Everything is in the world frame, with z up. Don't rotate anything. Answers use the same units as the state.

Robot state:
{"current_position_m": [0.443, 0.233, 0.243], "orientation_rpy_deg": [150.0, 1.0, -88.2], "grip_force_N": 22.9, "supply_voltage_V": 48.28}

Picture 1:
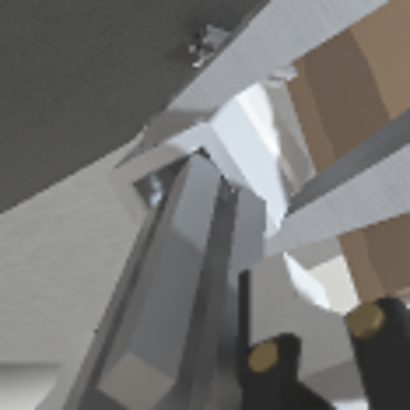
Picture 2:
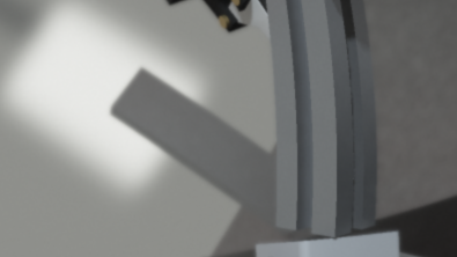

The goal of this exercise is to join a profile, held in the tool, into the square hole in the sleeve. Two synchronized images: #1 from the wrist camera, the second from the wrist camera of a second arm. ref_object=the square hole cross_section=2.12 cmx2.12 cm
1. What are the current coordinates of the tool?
[0.443, 0.233, 0.243]

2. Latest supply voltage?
48.28 V
